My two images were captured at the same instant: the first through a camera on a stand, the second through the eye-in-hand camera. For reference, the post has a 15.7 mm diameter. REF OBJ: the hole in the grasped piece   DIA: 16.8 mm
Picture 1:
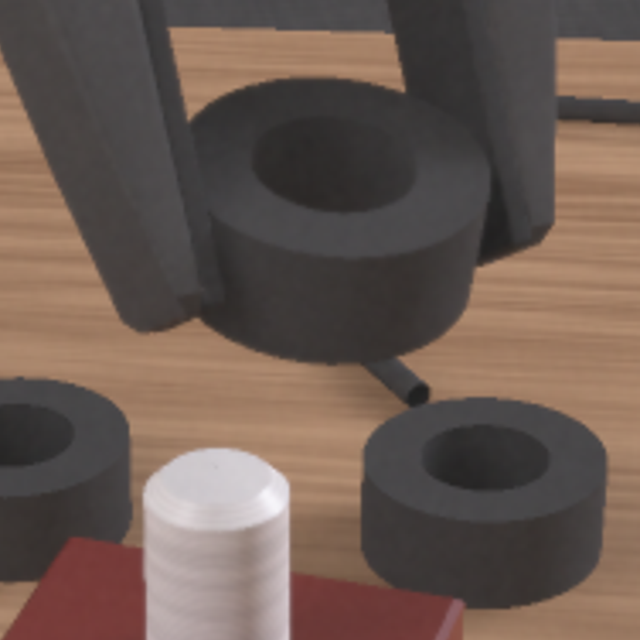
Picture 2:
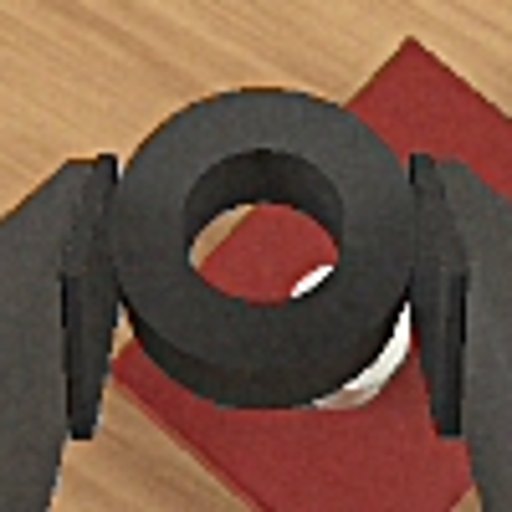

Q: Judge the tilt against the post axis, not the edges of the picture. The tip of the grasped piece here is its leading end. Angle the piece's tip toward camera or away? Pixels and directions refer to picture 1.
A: toward

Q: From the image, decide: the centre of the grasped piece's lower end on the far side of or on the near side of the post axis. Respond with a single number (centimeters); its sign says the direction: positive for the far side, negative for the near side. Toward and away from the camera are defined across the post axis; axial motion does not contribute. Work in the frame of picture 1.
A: 0.32

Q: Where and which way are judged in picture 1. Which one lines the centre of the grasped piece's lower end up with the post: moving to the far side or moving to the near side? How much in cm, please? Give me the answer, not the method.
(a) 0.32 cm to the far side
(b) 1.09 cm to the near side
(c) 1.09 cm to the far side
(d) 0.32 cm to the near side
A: d

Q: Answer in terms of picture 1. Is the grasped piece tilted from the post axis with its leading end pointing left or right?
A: left

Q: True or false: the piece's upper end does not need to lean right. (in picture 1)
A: true

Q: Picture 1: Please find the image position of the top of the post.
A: (216, 476)

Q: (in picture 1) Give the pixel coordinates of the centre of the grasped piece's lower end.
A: (318, 272)

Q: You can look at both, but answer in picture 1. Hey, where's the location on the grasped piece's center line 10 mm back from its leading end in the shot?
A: (329, 190)

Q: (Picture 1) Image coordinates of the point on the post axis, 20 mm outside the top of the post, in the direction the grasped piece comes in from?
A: (215, 307)

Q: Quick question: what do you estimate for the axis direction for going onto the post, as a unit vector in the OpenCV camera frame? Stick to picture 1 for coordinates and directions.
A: [0.05, 0.80, 0.59]

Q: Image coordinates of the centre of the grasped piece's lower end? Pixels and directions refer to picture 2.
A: (263, 273)

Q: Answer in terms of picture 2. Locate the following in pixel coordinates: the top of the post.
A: (348, 322)

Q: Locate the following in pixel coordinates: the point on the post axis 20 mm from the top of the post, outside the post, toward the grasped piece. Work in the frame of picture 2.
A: (362, 290)

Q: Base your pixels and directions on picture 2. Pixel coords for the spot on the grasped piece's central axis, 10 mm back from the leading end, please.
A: (263, 236)

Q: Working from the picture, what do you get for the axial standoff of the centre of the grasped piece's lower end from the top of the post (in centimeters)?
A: 2.22

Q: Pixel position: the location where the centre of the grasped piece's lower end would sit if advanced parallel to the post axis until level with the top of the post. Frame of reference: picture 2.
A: (258, 310)

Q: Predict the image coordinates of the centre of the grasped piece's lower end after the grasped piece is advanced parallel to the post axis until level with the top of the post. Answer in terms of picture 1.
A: (315, 460)
